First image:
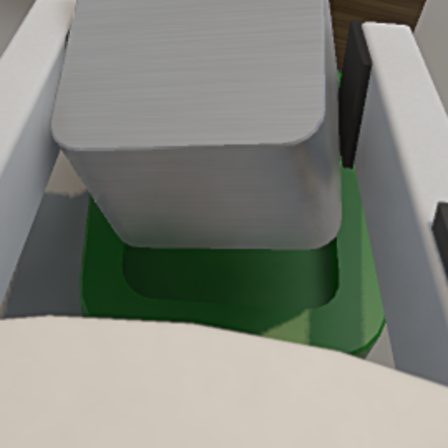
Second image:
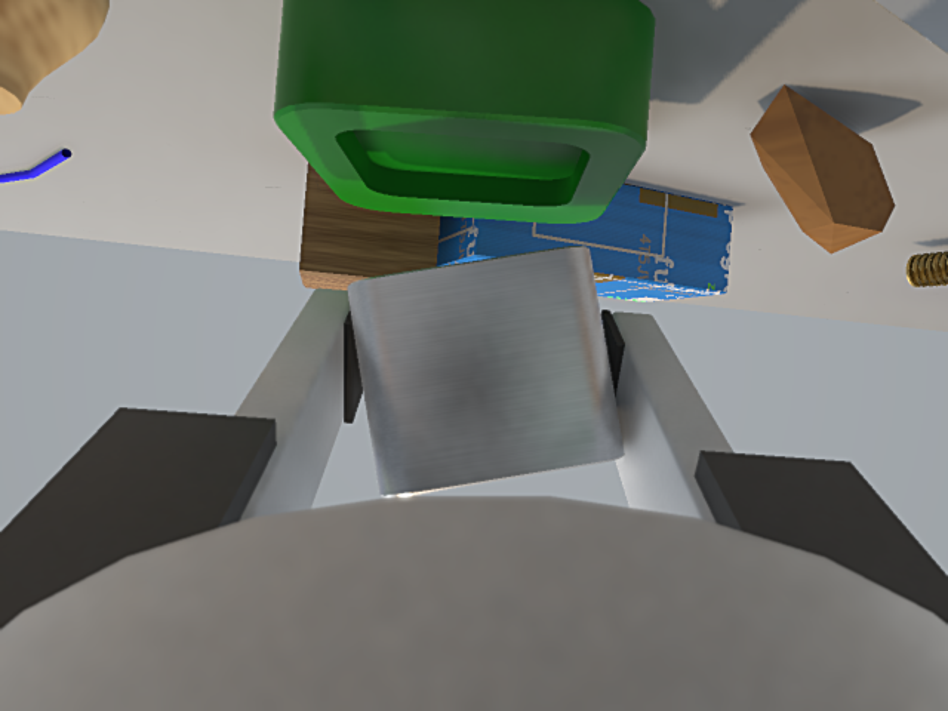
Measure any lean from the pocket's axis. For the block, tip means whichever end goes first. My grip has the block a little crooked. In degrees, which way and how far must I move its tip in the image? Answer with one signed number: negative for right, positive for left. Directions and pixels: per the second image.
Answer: -14°
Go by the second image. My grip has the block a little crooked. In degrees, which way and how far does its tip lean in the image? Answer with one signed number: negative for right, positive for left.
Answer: 14°
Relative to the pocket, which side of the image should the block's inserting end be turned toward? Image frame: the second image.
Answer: Right
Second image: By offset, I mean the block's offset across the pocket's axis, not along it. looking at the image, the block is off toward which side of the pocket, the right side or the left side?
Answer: the right side
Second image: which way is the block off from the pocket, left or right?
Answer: right
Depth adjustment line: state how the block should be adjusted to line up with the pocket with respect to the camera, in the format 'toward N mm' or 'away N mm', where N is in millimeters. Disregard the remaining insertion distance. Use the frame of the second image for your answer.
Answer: toward 1.6 mm
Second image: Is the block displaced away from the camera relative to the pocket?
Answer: Yes
